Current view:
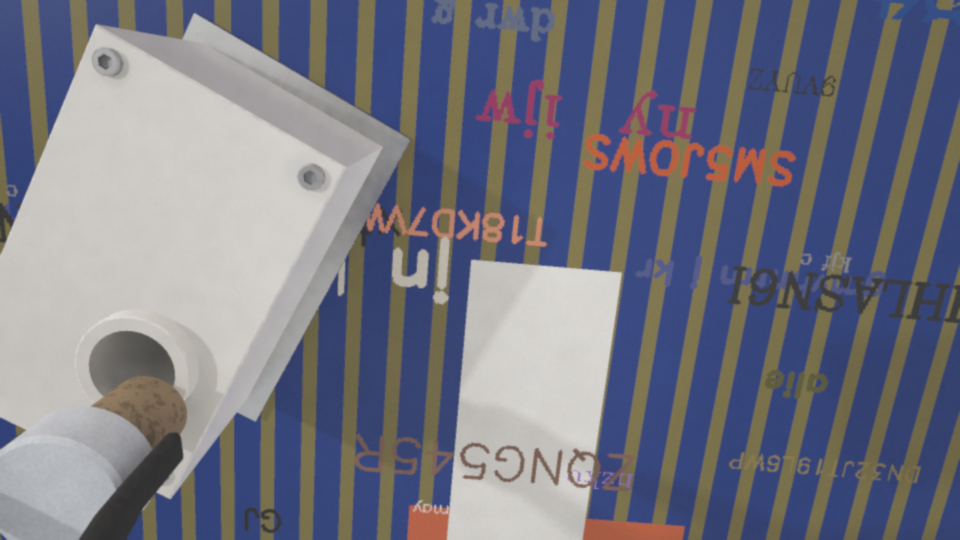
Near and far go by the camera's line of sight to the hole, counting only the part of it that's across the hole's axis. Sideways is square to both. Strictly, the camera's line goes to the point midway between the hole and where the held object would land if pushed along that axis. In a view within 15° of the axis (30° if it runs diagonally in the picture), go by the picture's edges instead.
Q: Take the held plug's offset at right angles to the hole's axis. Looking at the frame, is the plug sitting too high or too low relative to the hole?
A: Too low

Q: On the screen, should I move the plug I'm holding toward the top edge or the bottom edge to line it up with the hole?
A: top

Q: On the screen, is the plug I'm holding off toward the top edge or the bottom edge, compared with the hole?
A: bottom
